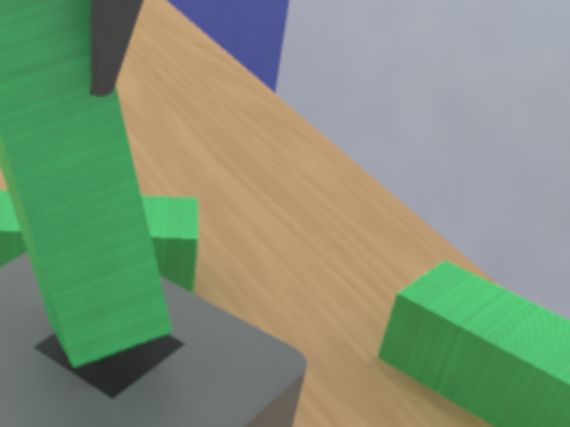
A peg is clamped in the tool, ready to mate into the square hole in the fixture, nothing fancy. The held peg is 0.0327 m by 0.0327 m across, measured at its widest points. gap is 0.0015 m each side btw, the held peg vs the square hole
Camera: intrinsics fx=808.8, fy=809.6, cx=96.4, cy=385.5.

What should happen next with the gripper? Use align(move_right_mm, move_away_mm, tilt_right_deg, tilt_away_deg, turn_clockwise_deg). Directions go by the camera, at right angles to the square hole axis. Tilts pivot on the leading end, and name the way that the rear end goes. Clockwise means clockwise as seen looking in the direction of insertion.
align(0.0, 0.0, 14, -11, -30)
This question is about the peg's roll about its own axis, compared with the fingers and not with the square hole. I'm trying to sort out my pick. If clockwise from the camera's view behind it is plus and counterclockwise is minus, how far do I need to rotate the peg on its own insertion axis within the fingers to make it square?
-29°
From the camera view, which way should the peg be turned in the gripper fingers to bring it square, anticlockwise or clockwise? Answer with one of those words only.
anticlockwise
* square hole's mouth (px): (109, 345)
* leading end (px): (109, 330)
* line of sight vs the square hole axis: 49°
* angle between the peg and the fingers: 22°
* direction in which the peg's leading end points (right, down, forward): [0.24, 0.82, 0.52]
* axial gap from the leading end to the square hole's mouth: 7 mm
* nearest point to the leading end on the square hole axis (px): (109, 330)
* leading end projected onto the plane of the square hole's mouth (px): (109, 345)
